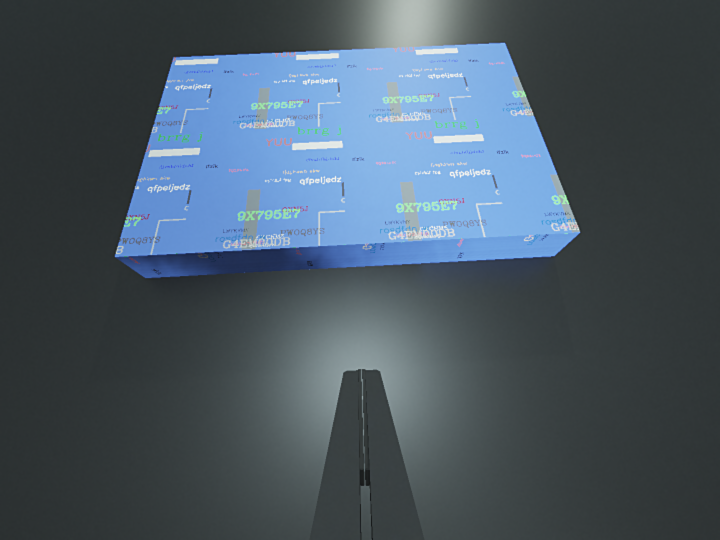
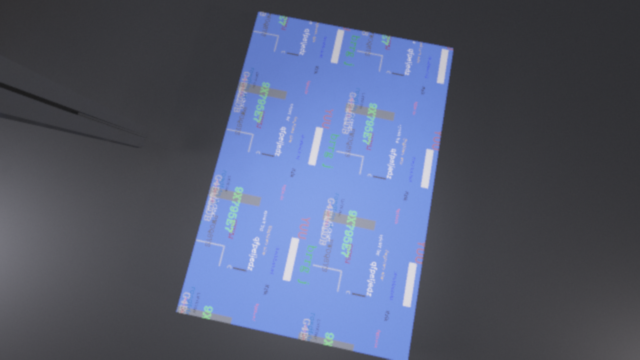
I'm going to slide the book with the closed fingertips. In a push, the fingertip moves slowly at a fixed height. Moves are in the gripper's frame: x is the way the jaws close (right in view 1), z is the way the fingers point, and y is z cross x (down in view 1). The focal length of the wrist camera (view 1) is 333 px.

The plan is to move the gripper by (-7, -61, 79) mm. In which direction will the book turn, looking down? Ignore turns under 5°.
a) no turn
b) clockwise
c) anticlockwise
a
